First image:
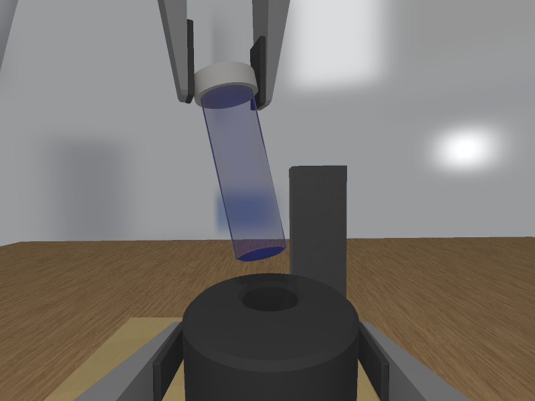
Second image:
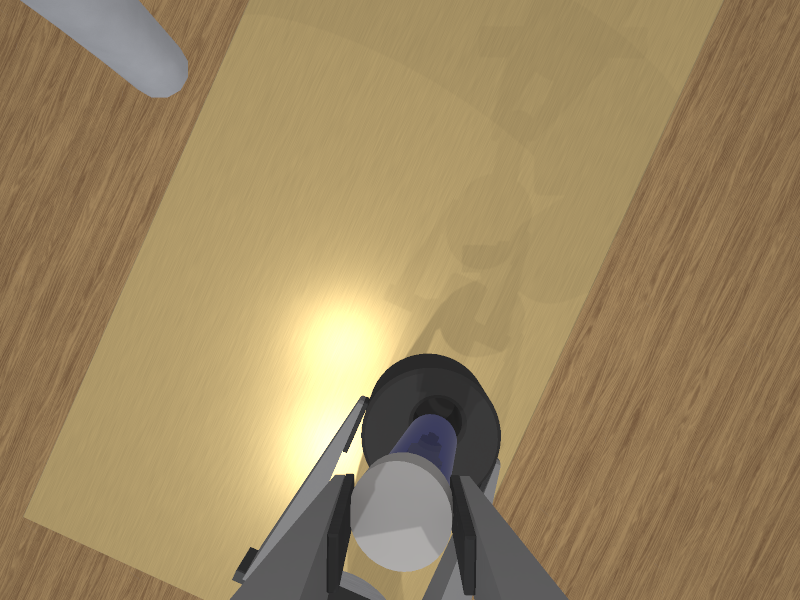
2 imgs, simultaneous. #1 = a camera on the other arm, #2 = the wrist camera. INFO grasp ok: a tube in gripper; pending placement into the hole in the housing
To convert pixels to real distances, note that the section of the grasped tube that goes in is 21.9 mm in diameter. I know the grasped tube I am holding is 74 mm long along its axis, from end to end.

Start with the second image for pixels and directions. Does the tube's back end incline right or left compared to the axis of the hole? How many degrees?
Left, 8°
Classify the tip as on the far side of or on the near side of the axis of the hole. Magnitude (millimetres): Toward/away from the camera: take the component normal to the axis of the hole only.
Near side, 0.7 mm
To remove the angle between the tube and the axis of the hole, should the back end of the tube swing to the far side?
Yes
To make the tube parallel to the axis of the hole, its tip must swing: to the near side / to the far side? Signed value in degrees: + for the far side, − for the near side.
-10
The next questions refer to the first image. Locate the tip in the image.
(261, 253)
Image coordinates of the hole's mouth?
(270, 294)
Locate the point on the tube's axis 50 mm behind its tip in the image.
(235, 136)
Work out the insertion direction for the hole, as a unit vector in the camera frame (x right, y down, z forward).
[0.00, 0.99, 0.11]
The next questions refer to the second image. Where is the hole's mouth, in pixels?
(437, 423)
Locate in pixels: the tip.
(431, 439)
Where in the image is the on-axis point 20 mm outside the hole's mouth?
(440, 441)
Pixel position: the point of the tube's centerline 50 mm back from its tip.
(414, 480)
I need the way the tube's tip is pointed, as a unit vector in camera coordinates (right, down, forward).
[0.18, 0.10, 0.98]
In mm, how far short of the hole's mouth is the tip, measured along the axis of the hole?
18.6 mm
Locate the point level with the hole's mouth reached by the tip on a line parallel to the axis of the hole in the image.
(429, 423)
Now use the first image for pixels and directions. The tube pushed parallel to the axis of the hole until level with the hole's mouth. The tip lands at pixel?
(261, 296)
